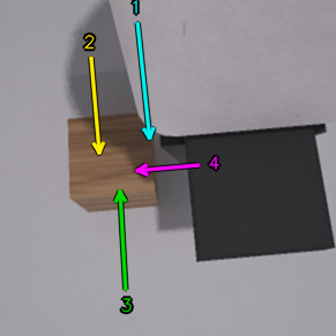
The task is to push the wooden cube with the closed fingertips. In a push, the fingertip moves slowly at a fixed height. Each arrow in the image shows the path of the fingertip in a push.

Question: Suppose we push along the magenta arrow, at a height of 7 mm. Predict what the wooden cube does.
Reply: It slides along with almost no turn.
